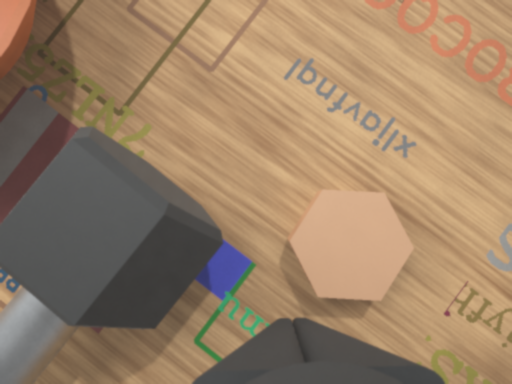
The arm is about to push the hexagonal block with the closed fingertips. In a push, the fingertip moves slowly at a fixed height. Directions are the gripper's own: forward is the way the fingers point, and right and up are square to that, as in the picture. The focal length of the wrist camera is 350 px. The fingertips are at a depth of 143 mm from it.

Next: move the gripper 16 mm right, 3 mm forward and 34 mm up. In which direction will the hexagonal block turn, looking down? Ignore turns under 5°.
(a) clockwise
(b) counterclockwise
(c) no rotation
a
